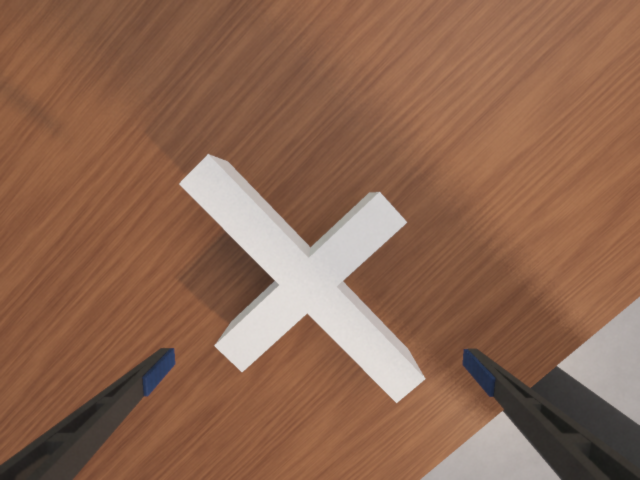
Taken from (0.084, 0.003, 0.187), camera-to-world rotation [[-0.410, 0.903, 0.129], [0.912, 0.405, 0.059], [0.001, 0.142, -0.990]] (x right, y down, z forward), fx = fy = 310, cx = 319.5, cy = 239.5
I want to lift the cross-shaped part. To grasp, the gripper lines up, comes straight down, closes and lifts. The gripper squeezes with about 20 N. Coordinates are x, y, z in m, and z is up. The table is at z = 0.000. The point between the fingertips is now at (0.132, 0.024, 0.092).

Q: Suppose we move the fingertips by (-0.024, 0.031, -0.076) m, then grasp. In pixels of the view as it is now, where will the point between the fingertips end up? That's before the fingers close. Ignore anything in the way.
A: (387, 273)

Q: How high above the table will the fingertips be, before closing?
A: 0.016 m

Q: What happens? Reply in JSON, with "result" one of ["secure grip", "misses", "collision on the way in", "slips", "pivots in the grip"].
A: {"result": "collision on the way in"}
